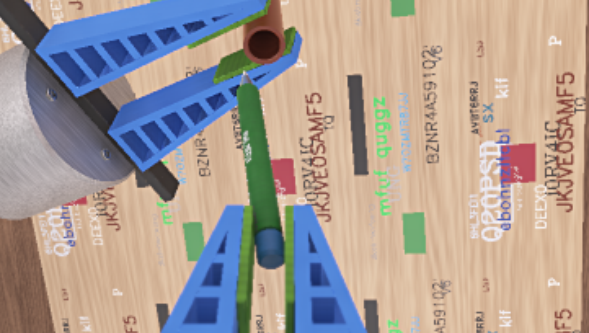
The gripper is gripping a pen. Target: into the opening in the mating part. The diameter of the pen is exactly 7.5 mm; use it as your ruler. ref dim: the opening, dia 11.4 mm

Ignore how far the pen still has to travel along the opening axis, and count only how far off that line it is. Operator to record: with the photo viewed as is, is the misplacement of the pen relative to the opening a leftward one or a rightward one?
Leftward
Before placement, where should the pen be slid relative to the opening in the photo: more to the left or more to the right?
It should be slid more to the right.
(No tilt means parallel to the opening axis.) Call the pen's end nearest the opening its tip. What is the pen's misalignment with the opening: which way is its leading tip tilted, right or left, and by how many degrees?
Left, 4 degrees
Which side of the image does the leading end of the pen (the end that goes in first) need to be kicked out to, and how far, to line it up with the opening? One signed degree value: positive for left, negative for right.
-4°
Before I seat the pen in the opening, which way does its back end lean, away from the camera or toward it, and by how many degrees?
Away from the camera, by 4 degrees.
